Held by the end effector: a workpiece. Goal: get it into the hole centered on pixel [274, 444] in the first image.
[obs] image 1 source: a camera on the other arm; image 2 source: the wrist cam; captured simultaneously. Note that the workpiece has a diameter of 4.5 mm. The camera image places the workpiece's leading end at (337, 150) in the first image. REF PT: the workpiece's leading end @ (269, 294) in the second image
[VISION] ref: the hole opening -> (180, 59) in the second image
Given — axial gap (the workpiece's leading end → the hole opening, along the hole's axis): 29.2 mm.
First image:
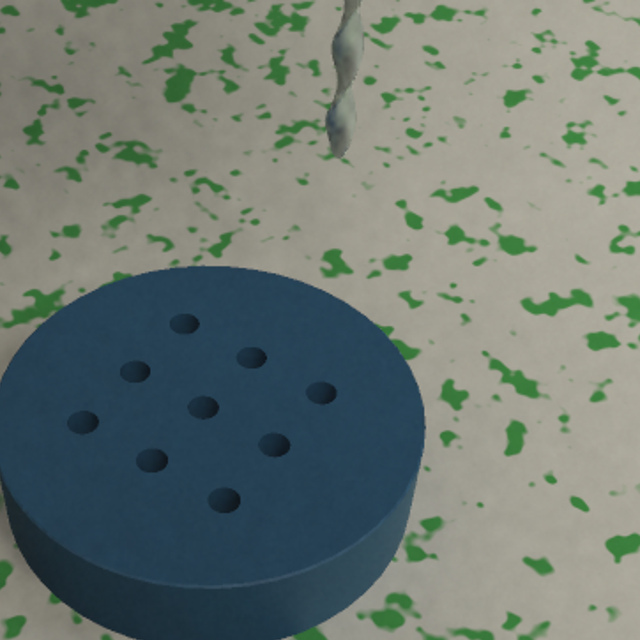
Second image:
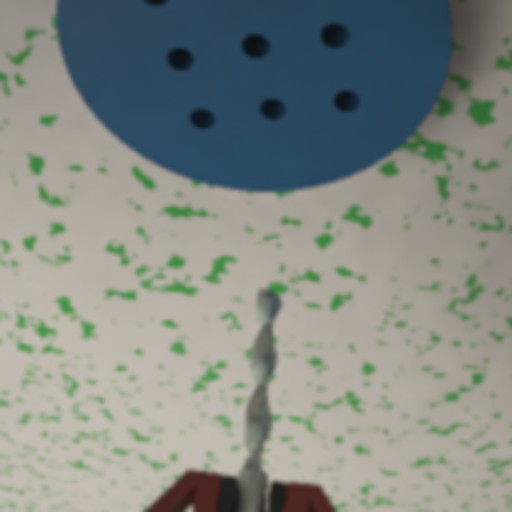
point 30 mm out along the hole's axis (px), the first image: (284, 295)
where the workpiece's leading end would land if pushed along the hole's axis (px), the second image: (282, 184)
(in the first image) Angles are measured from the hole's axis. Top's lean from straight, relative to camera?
2° away from the camera.
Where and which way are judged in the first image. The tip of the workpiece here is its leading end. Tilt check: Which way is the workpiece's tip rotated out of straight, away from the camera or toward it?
The tip is rotated 2° toward the camera.
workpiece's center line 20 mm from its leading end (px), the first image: (350, 19)
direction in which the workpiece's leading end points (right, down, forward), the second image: [0.11, -0.86, 0.49]
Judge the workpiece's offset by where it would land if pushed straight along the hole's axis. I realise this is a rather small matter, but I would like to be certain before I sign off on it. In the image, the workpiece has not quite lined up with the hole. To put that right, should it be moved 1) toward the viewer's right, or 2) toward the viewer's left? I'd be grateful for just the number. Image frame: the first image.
2
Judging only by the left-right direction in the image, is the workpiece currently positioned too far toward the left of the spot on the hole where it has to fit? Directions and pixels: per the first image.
No
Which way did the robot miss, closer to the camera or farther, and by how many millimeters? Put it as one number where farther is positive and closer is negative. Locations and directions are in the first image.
+33.3 mm
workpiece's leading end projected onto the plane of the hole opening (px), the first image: (322, 299)
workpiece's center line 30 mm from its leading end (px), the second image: (255, 454)
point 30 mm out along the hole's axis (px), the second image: (142, 162)
